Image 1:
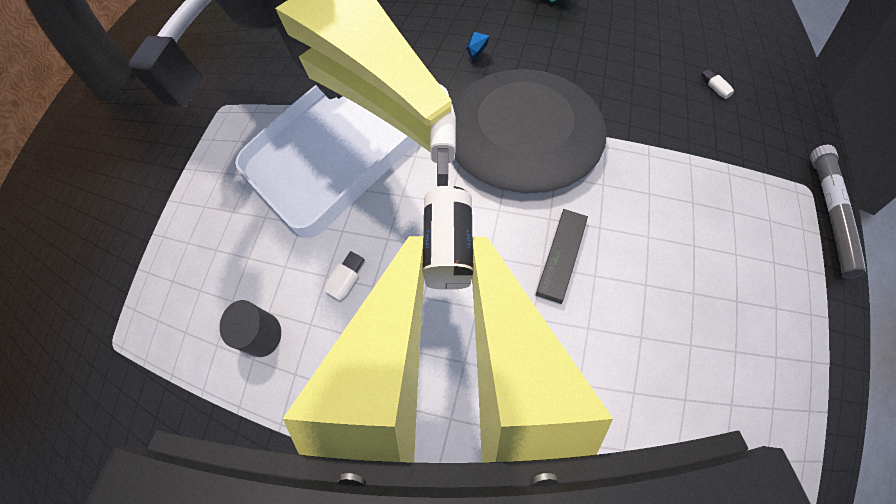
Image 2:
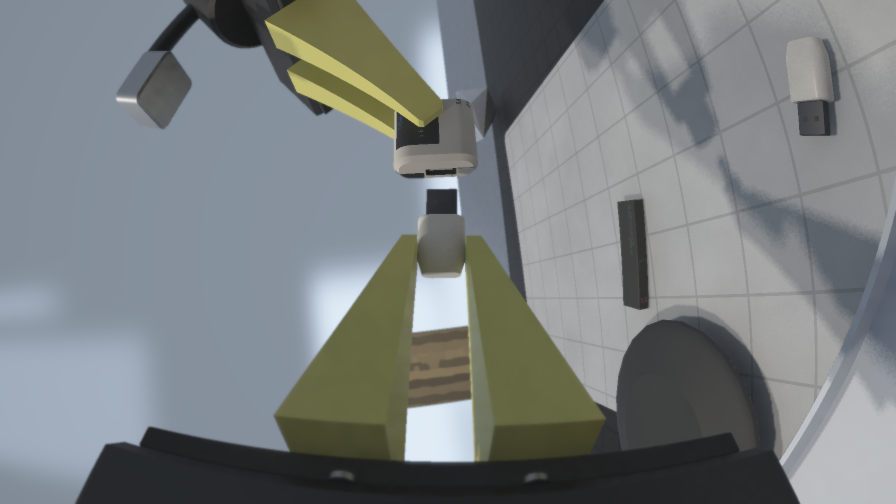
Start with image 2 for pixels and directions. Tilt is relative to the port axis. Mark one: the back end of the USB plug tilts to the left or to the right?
left
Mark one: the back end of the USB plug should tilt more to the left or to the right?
right
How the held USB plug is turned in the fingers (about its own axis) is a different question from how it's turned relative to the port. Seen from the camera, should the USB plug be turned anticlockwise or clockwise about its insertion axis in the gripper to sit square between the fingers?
Clockwise
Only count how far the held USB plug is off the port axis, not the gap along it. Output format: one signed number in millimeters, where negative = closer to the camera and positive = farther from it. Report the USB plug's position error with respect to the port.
-4
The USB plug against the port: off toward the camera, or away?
toward the camera
